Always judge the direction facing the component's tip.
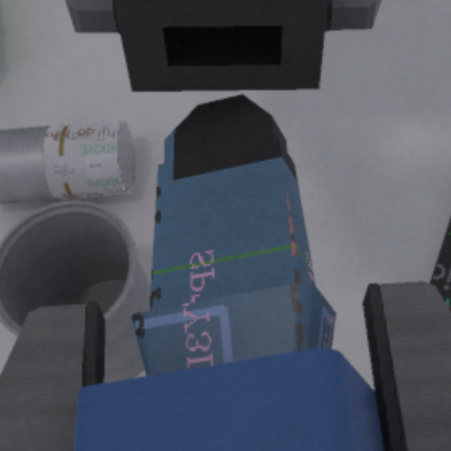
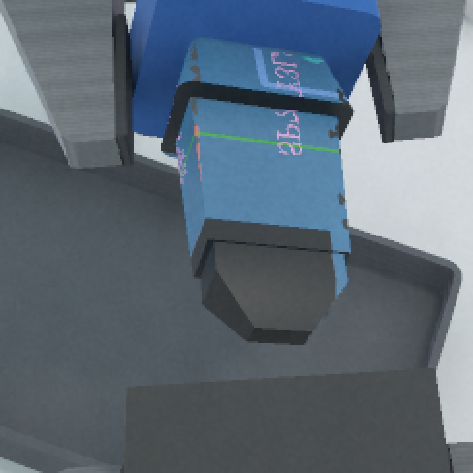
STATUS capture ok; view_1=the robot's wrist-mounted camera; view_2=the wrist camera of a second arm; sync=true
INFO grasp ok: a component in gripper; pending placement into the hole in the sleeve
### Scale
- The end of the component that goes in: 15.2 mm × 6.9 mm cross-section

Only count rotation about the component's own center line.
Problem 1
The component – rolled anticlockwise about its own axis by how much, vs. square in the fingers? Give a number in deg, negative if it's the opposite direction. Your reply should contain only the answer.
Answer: -18
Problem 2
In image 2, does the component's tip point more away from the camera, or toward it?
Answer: toward
